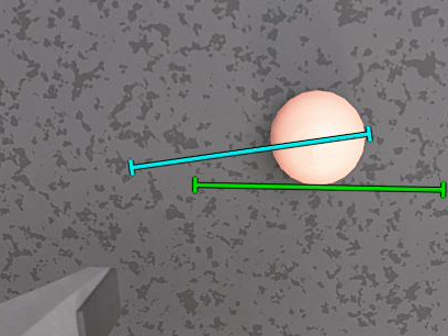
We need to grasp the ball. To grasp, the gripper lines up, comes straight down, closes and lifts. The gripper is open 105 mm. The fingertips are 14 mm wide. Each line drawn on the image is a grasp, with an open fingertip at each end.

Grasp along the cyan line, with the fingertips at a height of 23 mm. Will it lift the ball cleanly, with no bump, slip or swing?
Yes
